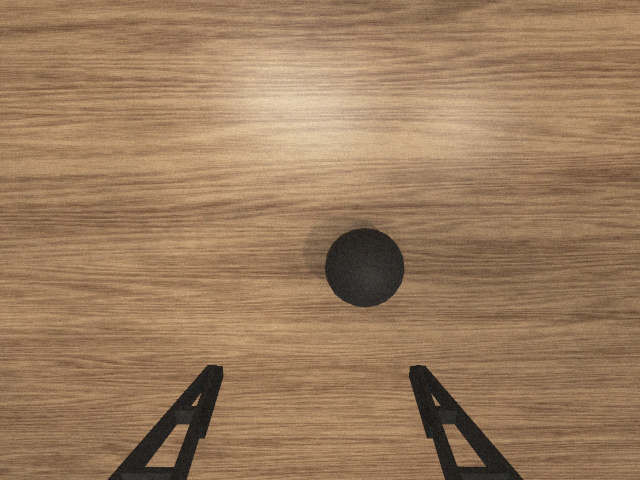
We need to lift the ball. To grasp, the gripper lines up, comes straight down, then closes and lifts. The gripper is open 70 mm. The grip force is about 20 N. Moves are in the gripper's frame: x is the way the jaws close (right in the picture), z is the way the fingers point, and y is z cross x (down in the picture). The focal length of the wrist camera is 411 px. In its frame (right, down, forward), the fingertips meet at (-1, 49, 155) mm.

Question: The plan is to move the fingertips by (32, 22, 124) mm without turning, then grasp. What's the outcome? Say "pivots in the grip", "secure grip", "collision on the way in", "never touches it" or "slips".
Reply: secure grip

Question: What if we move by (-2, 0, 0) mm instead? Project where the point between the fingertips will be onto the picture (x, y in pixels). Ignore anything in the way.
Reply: (310, 370)

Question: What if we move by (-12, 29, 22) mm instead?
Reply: (290, 386)

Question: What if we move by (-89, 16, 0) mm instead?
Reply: (88, 401)

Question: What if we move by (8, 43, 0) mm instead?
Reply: (335, 451)

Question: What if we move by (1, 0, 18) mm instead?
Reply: (318, 340)

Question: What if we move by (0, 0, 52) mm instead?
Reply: (316, 298)

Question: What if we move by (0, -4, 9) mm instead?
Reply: (316, 348)

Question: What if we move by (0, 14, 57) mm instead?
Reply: (316, 316)
